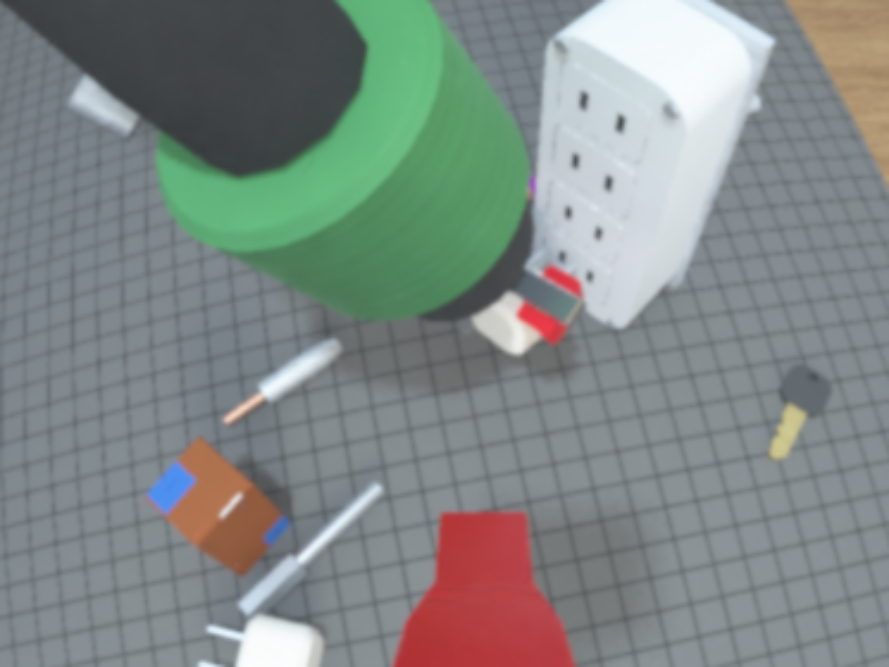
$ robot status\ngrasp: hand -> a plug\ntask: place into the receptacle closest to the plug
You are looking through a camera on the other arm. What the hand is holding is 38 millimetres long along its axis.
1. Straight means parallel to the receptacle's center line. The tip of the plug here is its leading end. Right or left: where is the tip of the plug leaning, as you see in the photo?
right
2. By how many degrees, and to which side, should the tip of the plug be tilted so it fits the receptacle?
6° to the left
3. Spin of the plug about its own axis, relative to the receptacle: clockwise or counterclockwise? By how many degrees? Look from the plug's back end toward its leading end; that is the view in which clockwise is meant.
Unclear from this view: somewhere between 3° clockwise and 26° counterclockwise. I'd look again from closer, or from another side.
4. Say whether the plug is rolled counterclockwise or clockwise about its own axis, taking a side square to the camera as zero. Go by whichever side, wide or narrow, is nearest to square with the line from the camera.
counterclockwise
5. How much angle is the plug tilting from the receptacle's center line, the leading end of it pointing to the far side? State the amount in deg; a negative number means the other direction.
3
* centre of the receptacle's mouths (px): [575, 266]
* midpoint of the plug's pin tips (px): [563, 260]
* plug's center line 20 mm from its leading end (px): [524, 290]
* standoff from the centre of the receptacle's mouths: 2.4 mm
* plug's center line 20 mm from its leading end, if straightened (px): [527, 296]
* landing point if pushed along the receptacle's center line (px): [567, 256]
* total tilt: 7°
